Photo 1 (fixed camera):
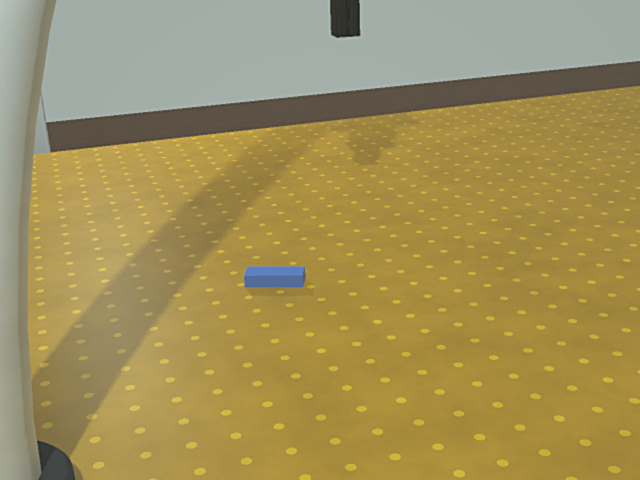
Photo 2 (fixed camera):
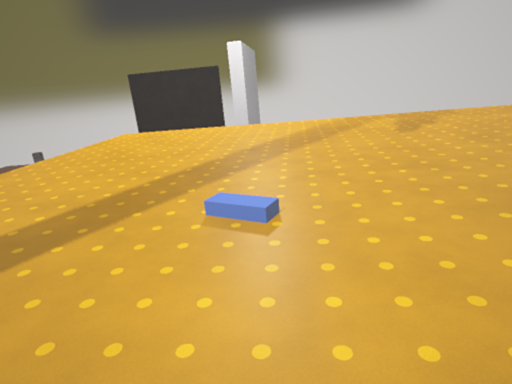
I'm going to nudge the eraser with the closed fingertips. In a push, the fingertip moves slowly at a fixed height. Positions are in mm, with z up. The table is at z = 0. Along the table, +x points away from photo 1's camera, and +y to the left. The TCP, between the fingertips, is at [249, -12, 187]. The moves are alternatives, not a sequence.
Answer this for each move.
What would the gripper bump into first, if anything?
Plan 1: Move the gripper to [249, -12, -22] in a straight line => The table
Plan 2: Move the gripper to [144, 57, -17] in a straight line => The table
